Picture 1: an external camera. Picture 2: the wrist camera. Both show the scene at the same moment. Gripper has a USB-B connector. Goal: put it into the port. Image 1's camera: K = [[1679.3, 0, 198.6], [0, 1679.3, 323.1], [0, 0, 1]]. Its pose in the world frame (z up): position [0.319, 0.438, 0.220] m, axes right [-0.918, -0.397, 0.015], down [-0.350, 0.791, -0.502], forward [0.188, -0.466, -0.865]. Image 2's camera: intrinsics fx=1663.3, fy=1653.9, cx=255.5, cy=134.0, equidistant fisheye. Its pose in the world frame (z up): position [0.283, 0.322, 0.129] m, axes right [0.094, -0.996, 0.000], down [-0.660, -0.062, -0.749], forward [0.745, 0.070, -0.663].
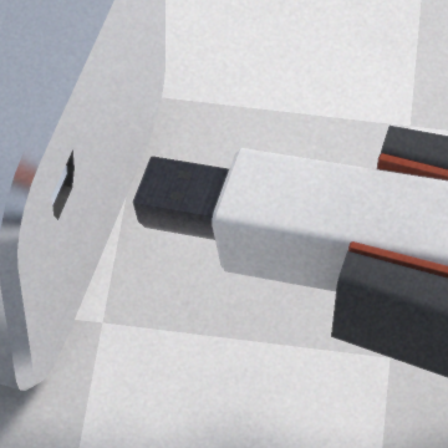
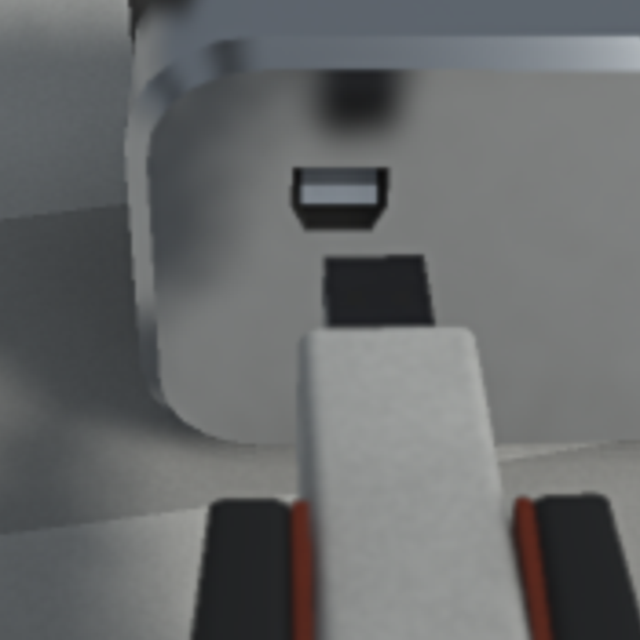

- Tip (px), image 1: (145, 195)
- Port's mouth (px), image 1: (63, 188)
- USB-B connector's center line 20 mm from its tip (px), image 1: (287, 219)
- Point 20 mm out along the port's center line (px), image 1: (203, 227)
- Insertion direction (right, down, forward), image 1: [-0.95, -0.27, 0.14]
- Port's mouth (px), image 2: (339, 200)
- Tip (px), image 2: (371, 289)
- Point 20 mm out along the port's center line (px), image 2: (348, 379)
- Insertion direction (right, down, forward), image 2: [0.00, -0.66, 0.75]
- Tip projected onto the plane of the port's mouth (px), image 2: (365, 196)
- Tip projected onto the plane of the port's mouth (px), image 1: (69, 174)
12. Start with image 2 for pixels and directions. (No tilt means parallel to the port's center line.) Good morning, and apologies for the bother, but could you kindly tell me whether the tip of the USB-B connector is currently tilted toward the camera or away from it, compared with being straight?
Away
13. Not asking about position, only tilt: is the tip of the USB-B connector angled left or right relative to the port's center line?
Left
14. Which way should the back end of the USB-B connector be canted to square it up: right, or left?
It should be canted left.
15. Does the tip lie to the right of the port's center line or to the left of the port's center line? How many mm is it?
2 mm right
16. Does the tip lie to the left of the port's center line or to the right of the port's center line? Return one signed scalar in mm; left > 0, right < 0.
-2
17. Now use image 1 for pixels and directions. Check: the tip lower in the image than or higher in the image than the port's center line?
Higher
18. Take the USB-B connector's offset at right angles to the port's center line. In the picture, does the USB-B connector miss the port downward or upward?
It misses upward in the picture.
